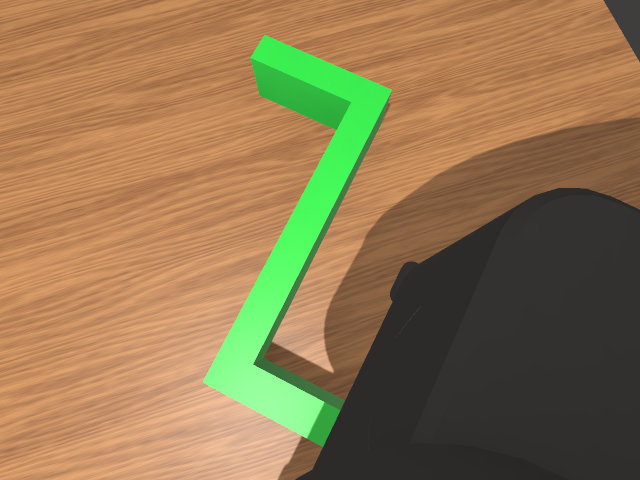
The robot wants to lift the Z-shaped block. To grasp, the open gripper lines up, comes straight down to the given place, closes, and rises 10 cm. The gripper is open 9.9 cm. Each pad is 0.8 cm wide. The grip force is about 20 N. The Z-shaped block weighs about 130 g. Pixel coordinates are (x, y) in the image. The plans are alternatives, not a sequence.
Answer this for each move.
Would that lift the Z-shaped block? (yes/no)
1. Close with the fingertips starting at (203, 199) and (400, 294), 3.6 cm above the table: no
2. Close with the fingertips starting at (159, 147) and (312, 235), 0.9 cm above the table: no
